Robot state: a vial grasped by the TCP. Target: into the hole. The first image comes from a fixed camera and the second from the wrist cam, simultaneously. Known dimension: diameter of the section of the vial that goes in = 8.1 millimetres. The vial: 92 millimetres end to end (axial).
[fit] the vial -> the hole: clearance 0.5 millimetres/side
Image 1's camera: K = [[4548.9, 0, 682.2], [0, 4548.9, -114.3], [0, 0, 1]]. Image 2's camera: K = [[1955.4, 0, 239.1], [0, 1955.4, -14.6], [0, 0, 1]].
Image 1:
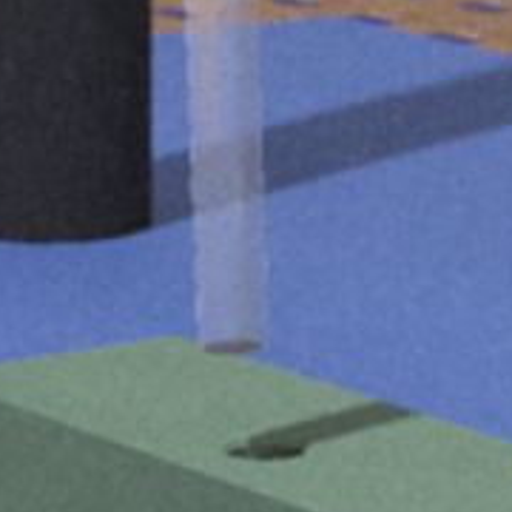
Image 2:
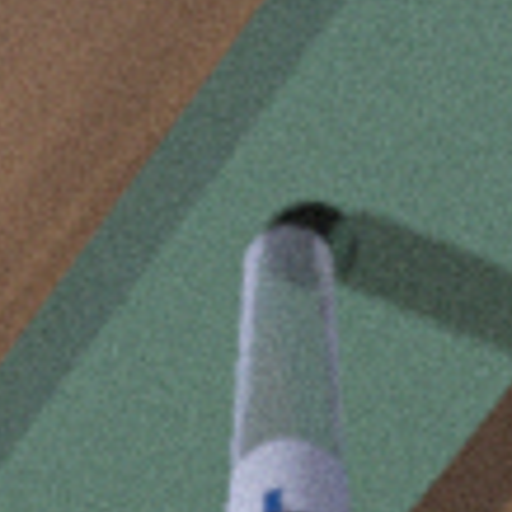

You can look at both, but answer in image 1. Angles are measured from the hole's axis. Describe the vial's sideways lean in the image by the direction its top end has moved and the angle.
Left, 2°

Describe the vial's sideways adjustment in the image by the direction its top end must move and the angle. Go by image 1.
Right, 2°

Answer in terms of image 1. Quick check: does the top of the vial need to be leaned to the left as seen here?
No.

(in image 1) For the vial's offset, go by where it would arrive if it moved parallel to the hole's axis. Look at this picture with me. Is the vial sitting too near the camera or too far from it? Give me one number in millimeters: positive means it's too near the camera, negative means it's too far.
+1.2 mm

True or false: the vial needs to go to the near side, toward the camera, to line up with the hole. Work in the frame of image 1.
False

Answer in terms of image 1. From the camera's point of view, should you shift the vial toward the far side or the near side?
The far side

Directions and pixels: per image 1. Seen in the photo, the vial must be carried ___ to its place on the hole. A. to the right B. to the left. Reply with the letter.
A

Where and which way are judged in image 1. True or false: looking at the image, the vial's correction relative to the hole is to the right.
True

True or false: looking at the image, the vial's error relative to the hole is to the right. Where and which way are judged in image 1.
False
